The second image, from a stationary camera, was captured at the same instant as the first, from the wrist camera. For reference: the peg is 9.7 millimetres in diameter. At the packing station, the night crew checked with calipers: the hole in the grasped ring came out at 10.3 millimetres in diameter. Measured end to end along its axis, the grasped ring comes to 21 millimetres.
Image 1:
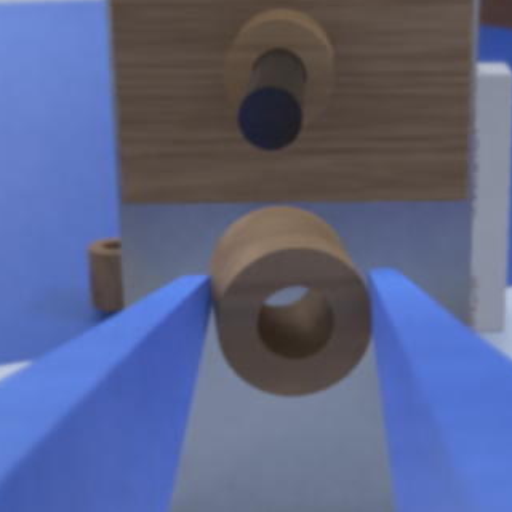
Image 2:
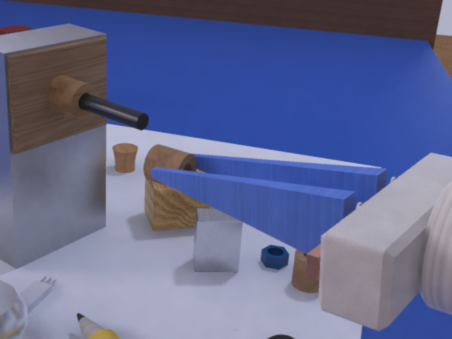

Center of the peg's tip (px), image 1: (270, 118)
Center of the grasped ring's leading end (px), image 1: (278, 273)
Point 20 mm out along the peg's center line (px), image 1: (264, 145)
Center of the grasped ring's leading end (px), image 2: (154, 162)
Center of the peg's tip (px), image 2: (142, 121)
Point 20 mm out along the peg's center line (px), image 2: (170, 131)
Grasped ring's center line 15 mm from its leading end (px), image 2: (176, 169)
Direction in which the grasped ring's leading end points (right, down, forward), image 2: [-0.87, -0.26, 0.42]
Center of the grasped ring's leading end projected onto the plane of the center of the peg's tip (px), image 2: (143, 158)
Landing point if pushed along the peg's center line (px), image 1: (280, 257)
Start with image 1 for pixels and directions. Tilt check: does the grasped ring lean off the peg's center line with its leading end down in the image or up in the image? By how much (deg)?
0 degrees
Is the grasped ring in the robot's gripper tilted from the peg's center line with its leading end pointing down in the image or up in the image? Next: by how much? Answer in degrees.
0 degrees
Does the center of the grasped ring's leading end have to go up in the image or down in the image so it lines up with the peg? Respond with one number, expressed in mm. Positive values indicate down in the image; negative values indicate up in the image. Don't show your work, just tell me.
-22
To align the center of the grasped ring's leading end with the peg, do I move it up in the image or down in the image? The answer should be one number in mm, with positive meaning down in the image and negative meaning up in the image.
-22
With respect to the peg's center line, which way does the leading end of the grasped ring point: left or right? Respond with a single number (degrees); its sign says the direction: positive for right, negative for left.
-8
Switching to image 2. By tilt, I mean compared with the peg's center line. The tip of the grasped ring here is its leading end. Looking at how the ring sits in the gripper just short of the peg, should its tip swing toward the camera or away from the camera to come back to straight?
Its tip should swing 7° away from the camera.
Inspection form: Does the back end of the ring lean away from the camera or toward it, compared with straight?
The back end leans 7° away from the camera.
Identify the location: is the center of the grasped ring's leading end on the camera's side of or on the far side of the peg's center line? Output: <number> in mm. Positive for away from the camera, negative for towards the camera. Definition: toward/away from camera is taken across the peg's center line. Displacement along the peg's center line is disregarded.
11
